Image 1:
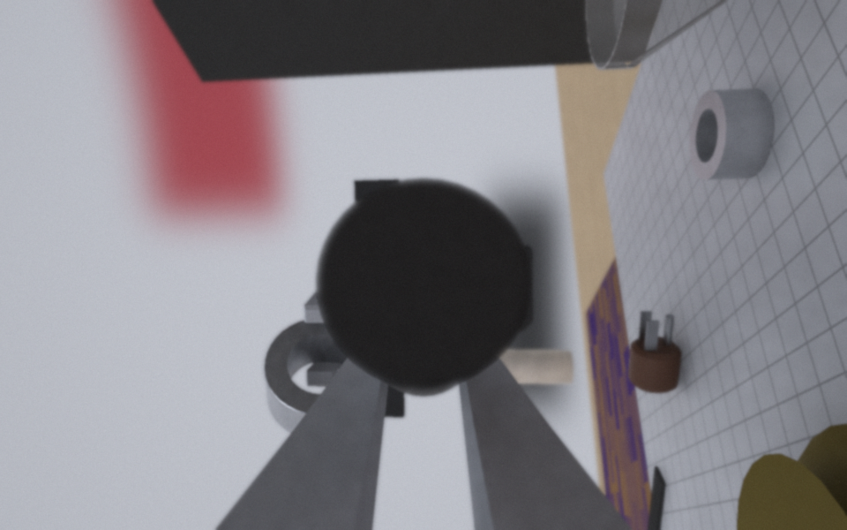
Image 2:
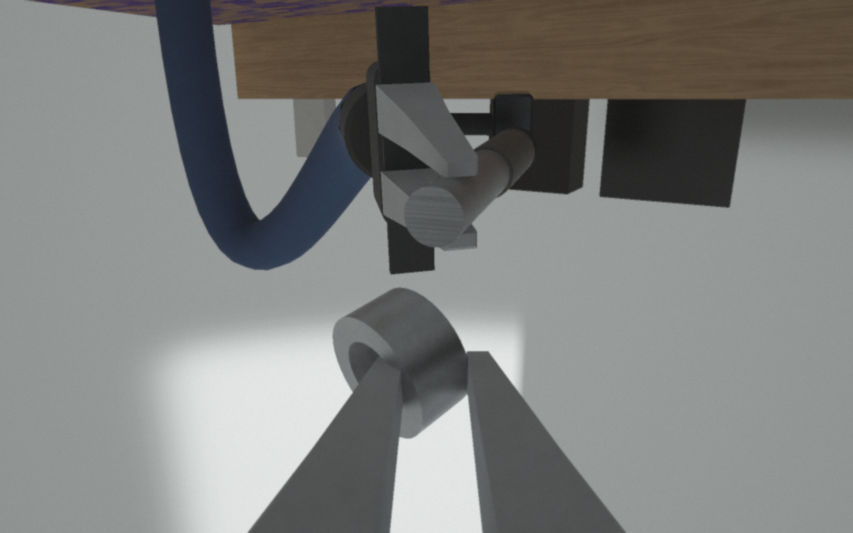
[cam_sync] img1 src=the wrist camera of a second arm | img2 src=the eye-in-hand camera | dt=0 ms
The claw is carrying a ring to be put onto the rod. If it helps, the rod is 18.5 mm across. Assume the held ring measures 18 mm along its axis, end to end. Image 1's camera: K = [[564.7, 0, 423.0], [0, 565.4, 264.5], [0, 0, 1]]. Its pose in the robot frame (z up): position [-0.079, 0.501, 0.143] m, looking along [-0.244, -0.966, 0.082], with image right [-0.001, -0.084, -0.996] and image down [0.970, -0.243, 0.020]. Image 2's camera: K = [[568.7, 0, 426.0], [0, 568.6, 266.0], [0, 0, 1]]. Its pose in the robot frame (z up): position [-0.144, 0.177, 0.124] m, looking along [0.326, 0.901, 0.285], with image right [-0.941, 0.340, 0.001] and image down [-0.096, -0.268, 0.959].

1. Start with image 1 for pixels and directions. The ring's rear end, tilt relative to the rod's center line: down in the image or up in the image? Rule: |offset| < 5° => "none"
down
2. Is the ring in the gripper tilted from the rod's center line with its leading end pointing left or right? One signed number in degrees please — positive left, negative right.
-9
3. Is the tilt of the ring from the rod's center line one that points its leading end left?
no
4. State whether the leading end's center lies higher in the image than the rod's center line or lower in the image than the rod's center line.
higher
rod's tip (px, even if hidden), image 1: [423, 364]
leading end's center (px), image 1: [322, 362]
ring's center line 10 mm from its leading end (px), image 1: [321, 378]
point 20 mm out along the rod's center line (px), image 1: [423, 369]
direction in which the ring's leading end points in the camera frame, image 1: [0.16, -0.65, -0.74]
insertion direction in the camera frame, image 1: [0.00, -0.24, -0.97]
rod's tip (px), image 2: [433, 217]
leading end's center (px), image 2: [423, 345]
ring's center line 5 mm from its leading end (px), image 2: [410, 354]
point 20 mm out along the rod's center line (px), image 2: [408, 238]
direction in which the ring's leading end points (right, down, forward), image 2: [0.72, -0.41, 0.56]
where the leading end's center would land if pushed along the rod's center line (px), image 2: [441, 321]
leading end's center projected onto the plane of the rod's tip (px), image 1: [312, 358]
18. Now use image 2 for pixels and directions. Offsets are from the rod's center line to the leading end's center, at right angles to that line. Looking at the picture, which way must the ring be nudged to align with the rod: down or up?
Up
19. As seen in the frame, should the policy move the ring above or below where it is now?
Above
